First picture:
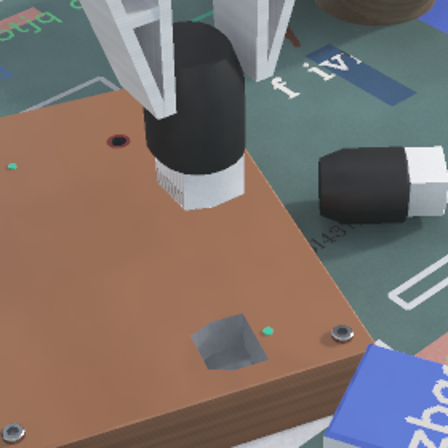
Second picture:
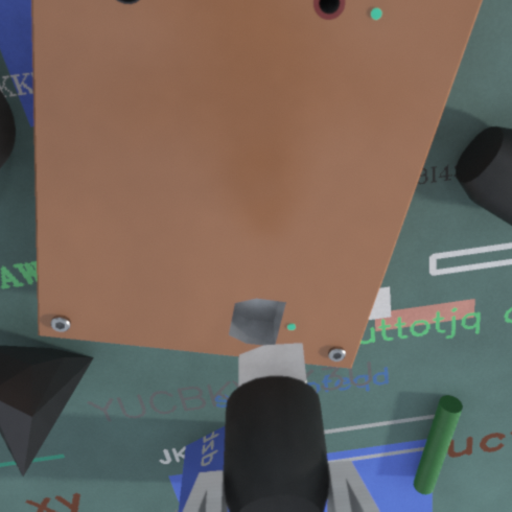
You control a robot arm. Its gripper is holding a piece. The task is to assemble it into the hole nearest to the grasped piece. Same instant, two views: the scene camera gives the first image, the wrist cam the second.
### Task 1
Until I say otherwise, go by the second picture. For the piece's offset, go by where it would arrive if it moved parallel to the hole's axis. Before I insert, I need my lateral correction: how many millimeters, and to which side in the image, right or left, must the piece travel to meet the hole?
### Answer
3 mm, left
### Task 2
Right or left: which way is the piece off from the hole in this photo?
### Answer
It's off to the right.
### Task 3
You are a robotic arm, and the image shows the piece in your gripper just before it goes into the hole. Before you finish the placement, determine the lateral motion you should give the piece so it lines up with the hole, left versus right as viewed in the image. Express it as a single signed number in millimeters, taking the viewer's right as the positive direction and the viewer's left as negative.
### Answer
-3 mm
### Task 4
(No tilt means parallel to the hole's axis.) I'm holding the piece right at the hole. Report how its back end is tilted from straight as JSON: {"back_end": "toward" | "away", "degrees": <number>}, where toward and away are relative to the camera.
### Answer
{"back_end": "away", "degrees": 2}
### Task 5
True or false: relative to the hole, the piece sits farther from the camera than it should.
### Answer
False
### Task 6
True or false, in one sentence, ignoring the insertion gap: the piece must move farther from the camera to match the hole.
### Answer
True, it must move farther from the camera.
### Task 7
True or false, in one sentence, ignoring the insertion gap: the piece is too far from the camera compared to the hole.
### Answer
False, it is not too far from the camera.
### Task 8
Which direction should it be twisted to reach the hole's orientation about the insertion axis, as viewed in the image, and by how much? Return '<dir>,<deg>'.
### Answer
clockwise,13
